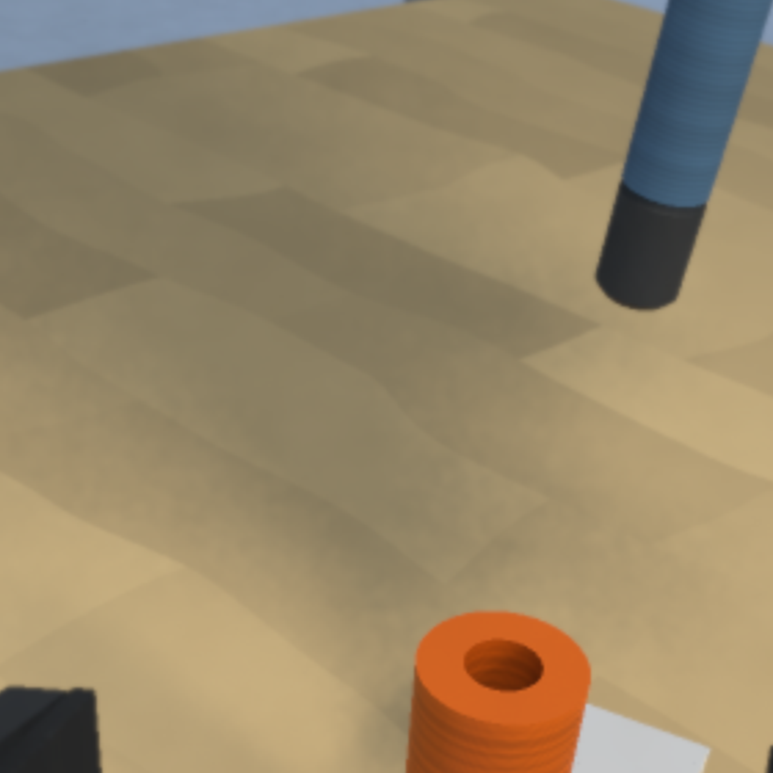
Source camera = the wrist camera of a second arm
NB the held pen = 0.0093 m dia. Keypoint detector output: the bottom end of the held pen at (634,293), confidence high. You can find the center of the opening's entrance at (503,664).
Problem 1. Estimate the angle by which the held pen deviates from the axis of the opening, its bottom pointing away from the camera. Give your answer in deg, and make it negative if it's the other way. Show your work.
Bottom at (634,293)
20 mm back along its center line: (689,103)
If it were straight, that would be at (671,96)
The difference has a component of 3.9 px closer to the camera
At about 2.9 px/mm, that's 3.9 / 2.9 = 1.3 mm
Its rear end leans asin(1.3 / 20) = 4° that way, so its bottom points farther from the camera
Final answer: 4
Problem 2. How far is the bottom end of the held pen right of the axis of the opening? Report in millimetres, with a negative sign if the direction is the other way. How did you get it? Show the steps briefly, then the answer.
Bottom at (634,293), opening at (503,664)
Gap along the axis ≈ 56.2 mm
Pushed straight in, it lands at (559,684)
Its miss has a component of 58.1 px right
Scale that way ≈ 7.16 px/mm
Offset = 58.1 / 7.16 = 8.1 mm
Final answer: 8.1
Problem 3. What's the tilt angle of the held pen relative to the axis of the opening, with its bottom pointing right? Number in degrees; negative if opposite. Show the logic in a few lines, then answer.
Bottom at (634,293)
20 mm back along its center line: (689,103)
If it were straight, that would be at (671,96)
The difference has a component of 18.6 px right
At about 10.29 px/mm, that's 18.6 / 10.29 = 1.8 mm
Its rear end leans asin(1.8 / 20) = 5° that way, so its bottom points left
Final answer: -5
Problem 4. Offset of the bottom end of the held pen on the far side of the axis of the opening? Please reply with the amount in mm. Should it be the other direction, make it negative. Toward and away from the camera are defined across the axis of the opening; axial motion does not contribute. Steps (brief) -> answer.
Bottom at (634,293), opening at (503,664)
Gap along the axis ≈ 56.2 mm
Pushed straight in, it lands at (559,684)
Its miss has a component of 10.2 px closer to the camera
Scale that way ≈ 4.55 px/mm
Offset = 10.2 / 4.55 = 2.2 mm
Final answer: -2.2
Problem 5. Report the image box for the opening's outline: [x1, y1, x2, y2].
[463, 639, 543, 691]
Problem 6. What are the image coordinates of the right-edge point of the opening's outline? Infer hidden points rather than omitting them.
(543,671)
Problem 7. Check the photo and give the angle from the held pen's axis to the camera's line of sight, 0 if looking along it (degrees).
64
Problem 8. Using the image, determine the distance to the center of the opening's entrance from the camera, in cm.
17.5 cm
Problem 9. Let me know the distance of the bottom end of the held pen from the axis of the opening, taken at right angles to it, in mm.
8.4
